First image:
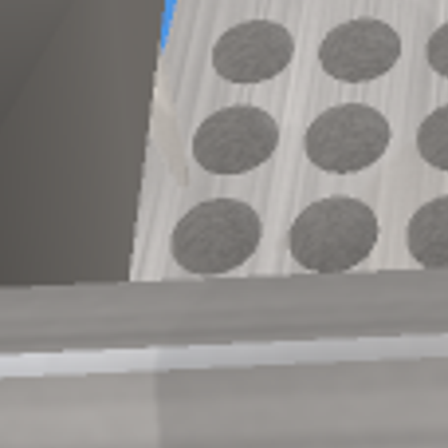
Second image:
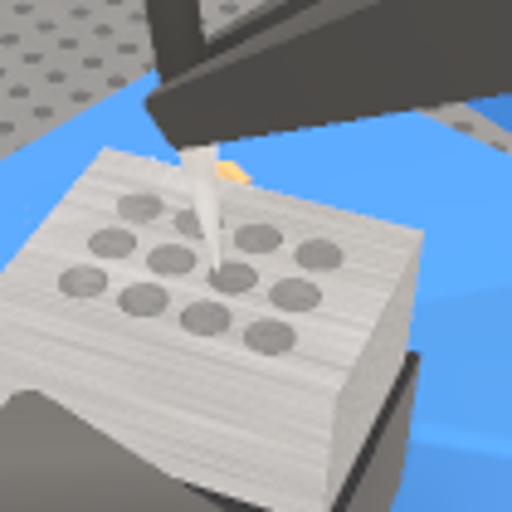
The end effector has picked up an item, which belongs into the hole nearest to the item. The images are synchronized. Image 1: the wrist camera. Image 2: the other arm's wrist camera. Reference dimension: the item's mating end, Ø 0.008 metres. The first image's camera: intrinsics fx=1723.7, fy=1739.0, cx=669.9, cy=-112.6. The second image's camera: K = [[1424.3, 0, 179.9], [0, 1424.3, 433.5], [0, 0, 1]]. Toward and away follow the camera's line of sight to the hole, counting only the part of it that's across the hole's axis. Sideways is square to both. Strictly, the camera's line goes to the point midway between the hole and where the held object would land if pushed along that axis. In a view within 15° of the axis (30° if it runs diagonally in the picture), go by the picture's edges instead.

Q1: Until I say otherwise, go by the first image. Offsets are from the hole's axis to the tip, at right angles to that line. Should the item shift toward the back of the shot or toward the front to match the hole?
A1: Toward the back

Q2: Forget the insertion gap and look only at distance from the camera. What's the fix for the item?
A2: Move it away from the camera.

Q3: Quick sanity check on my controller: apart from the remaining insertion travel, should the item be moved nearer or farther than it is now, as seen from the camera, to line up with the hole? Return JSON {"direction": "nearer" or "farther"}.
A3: {"direction": "farther"}

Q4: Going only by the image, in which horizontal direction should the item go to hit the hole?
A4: Rightward

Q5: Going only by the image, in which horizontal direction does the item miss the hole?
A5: Leftward

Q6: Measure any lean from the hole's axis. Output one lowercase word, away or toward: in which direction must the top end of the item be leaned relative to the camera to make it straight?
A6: toward
